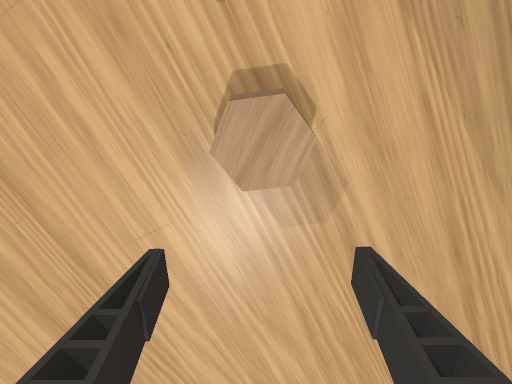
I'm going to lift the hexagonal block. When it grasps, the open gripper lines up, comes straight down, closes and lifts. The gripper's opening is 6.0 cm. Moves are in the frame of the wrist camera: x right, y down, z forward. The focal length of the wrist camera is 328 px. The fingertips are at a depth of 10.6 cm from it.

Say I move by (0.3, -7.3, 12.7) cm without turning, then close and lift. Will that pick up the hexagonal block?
No.

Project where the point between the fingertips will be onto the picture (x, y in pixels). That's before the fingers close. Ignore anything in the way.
(262, 122)
